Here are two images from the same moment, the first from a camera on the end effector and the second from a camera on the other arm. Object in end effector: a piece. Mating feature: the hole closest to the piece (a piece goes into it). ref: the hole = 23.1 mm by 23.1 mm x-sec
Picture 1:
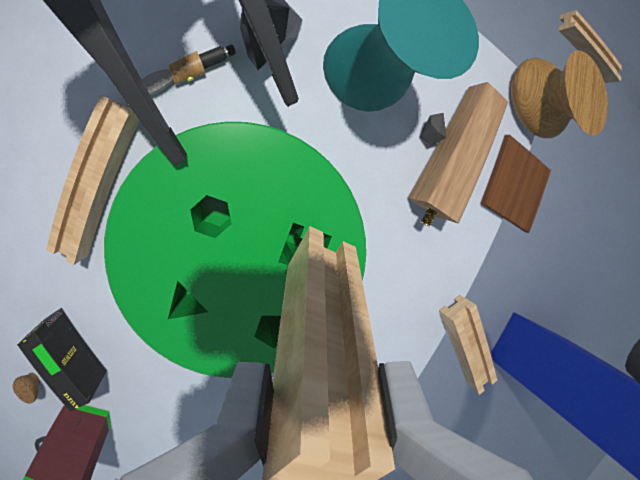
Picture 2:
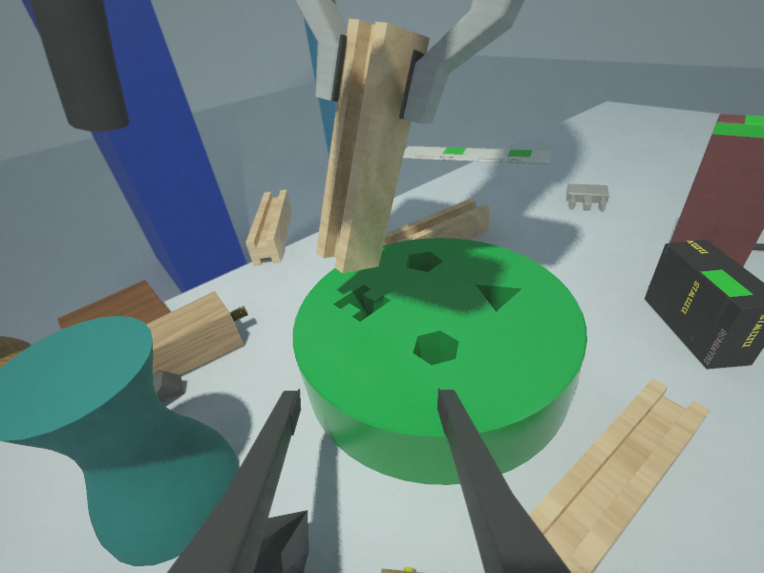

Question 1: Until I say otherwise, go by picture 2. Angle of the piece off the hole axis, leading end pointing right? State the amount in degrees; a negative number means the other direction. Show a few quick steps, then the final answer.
Leading end at (347, 259)
50 mm back along its center line: (365, 159)
If it were straight, that would be at (329, 162)
The difference has a component of 36.5 px right
At about 2.28 px/mm, that's 36.5 / 2.28 = 16.0 mm
Its back end leans asin(16.0 / 50) = 19° that way, so its leading end points left
Final answer: -19

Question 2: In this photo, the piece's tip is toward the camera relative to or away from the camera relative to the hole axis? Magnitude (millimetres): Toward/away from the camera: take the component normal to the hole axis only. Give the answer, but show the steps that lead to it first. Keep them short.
Picture 2: leading end at (347, 259), hole at (361, 302)
Picture 1: leading end at (321, 256), hole at (305, 249)
Let g be the gap along the axis, d the offset away from picture 2's camera, and s the offset to the right in picture 2
s ≈ -3.7 mm
In picture 2 it looks 22.3 mm out along the axis: 0.78 g + 0.62 d + 0.01 s = 22.3
In picture 1 it looks 7.1 mm out along the axis: 0.3 g + 0.95 d - 0.03 s = 7.1
Solving: g = 30.4 mm, d = -2.3 mm
Final answer: 2.3 mm toward

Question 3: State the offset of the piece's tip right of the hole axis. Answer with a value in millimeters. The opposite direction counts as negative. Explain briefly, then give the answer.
Leading end at (347, 259), hole at (361, 302)
Gap along the axis ≈ 30.5 mm
Pushed straight in, it lands at (355, 306)
Its miss has a component of 6.6 px left
Scale that way ≈ 1.81 px/mm
Offset = 6.6 / 1.81 = 3.6 mm
Final answer: -3.6

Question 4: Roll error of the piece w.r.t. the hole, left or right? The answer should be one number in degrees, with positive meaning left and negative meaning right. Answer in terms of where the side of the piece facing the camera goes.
3

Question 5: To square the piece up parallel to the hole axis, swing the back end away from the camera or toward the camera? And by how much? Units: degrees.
7 degrees toward

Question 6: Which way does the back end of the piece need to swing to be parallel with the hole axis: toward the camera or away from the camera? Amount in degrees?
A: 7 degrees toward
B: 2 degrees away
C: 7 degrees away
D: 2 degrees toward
A

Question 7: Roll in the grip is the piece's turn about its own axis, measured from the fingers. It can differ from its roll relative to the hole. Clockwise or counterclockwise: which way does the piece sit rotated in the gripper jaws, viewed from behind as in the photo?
Clockwise

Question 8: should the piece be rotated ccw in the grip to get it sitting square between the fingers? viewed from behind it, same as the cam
yes
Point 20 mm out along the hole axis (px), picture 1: (312, 259)
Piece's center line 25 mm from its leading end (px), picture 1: (321, 289)
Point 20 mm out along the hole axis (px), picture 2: (356, 272)
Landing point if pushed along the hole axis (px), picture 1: (308, 241)
